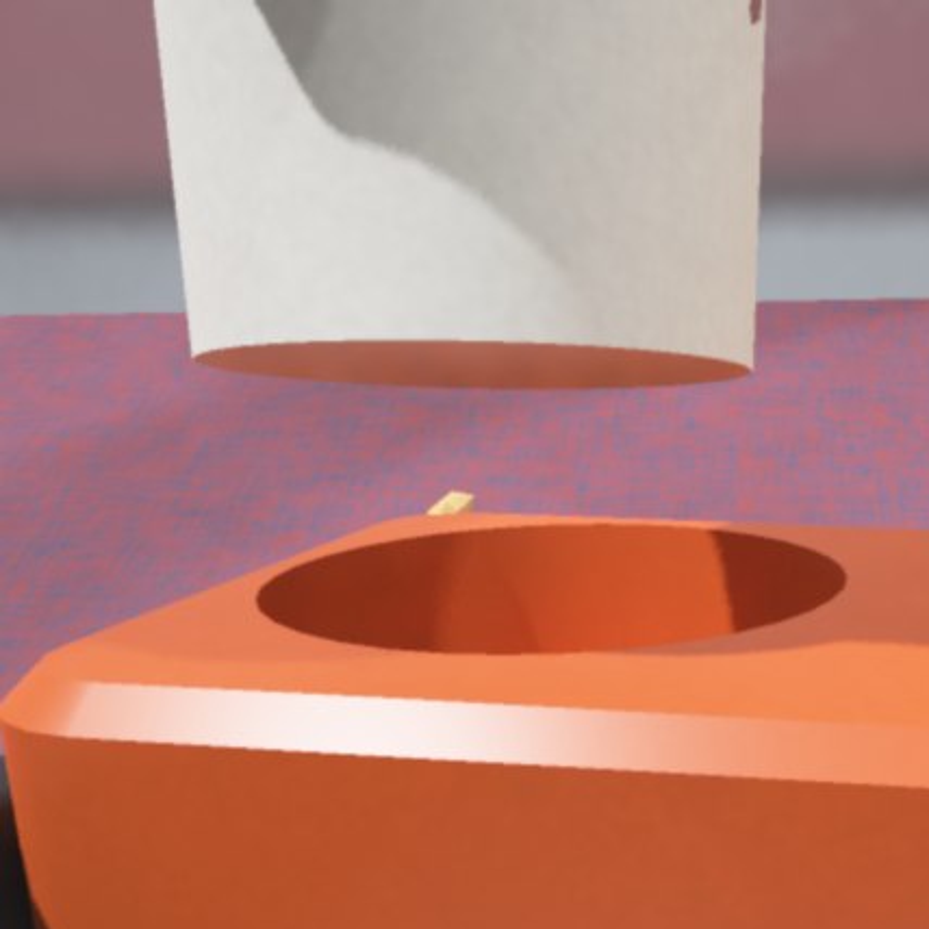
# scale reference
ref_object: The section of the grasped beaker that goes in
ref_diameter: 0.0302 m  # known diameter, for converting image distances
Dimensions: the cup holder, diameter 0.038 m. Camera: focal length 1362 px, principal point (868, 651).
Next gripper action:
Swing the grasped beaker's back end 9° towards the camera, pivoting on its leading end. Shift the grasped beaker 3.9 mm right and 9.2 mm away from the camera. Then guide it straight in.

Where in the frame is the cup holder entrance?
(564, 576)

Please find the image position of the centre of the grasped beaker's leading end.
(487, 369)

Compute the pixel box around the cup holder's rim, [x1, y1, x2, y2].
[258, 523, 846, 655]

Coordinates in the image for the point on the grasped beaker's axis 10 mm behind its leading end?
(481, 188)

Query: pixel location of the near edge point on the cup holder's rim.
(575, 653)

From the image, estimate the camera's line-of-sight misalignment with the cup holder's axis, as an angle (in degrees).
77

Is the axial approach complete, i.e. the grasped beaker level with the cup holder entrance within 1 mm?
no

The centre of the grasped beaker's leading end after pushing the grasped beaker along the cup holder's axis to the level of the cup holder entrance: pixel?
(502, 612)

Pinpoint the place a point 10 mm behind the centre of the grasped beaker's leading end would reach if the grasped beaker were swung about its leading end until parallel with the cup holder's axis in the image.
(475, 184)
